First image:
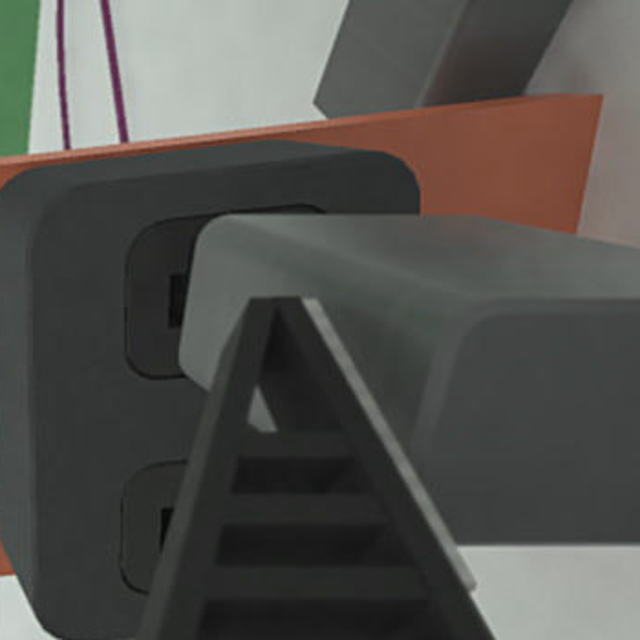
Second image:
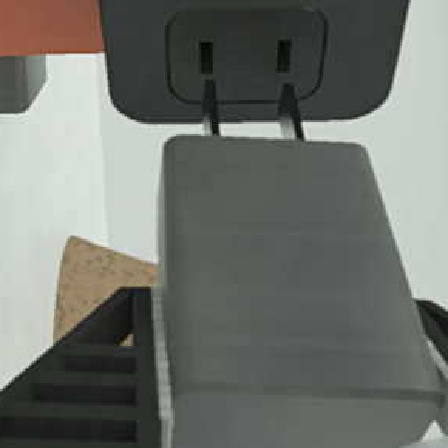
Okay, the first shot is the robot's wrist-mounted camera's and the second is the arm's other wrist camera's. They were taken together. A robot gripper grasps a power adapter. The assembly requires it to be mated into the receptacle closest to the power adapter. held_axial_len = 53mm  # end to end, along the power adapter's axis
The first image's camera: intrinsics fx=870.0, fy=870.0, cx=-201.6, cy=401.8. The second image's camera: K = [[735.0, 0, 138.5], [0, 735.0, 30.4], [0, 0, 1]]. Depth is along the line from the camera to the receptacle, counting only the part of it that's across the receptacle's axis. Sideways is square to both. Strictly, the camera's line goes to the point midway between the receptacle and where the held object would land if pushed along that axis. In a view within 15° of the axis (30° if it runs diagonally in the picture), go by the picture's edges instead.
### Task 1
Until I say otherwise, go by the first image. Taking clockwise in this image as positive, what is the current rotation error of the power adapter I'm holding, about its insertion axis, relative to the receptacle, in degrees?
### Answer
+6°

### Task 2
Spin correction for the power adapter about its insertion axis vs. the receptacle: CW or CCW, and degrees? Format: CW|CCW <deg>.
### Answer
CCW 6

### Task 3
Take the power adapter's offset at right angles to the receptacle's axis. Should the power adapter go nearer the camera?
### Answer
No

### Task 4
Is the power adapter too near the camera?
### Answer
Yes

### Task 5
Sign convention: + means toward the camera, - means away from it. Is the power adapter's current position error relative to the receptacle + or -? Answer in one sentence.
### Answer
The error is +.

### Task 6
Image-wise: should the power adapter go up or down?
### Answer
Down

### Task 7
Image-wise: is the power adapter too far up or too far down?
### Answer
Too far up
